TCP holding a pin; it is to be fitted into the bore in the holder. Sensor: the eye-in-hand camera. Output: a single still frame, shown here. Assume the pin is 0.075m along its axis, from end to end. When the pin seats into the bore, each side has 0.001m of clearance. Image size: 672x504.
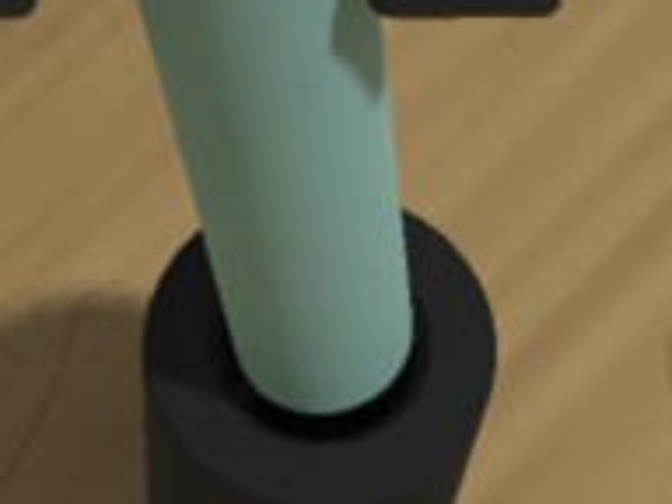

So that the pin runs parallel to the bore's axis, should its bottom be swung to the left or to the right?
left

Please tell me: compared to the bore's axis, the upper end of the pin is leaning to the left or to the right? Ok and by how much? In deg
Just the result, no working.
7.9° left

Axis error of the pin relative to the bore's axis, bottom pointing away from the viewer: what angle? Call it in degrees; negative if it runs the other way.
+1.5

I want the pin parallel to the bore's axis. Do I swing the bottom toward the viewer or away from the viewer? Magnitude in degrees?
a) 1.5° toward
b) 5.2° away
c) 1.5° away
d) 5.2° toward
a
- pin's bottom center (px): [322, 331]
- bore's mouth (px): [318, 343]
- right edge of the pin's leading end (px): [411, 337]
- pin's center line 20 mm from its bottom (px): [297, 200]
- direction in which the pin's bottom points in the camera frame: [0.20, 0.29, 0.94]
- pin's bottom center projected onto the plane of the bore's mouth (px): [320, 346]
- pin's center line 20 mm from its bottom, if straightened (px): [342, 196]
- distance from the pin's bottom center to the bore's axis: 0.2 mm
